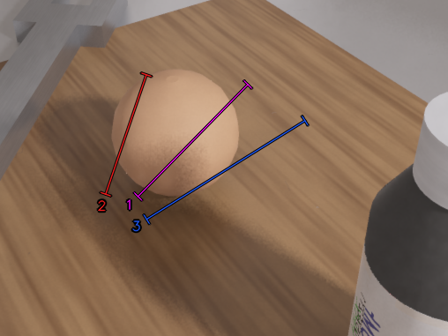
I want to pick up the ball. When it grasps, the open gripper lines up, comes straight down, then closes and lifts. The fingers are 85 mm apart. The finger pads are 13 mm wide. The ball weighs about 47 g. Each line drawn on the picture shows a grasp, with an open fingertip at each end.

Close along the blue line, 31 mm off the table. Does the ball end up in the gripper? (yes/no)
no
